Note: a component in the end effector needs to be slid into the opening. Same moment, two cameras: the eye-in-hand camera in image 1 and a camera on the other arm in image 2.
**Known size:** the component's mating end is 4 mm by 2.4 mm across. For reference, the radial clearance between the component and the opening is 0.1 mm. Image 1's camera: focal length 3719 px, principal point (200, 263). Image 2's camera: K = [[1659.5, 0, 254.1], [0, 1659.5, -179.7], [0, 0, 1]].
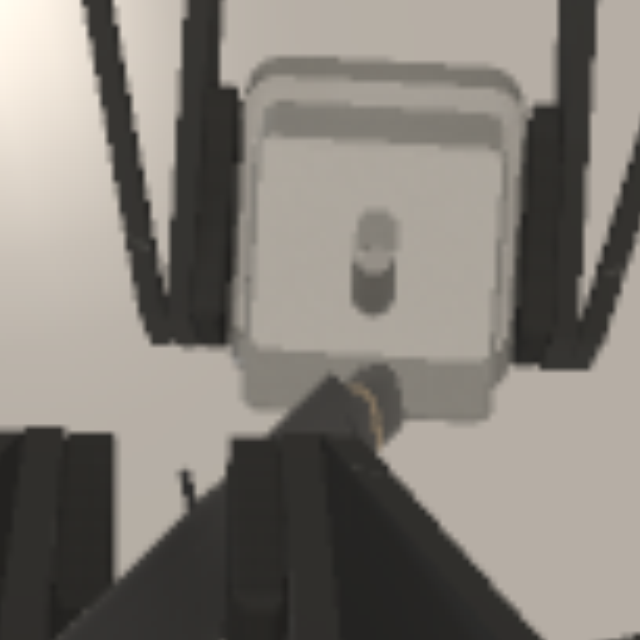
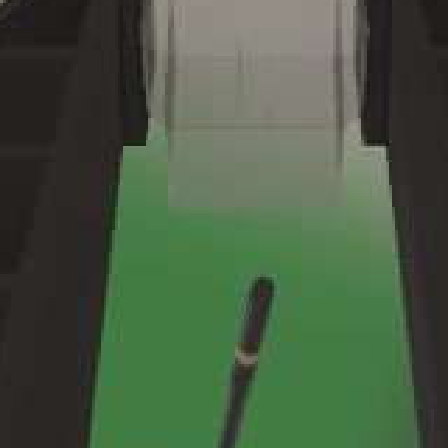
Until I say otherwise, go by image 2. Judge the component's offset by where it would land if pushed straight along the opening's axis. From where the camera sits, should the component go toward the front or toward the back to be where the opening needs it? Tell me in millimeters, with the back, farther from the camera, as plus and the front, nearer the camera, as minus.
-0.8 mm
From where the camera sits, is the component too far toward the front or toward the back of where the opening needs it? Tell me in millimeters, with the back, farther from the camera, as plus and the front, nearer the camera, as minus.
+0.8 mm
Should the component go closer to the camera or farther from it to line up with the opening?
Closer
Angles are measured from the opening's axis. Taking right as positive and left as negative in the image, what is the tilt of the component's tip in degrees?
8°
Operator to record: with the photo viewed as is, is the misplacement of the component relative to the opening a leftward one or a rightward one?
Rightward
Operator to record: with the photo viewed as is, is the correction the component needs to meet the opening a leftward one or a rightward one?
Leftward
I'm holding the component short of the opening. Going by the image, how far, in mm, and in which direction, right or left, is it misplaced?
0.8 mm, right
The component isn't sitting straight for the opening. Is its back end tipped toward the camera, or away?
Toward
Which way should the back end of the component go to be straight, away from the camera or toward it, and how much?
Away from the camera, 5 degrees.
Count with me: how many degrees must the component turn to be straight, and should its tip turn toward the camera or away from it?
5 degrees, toward the camera.
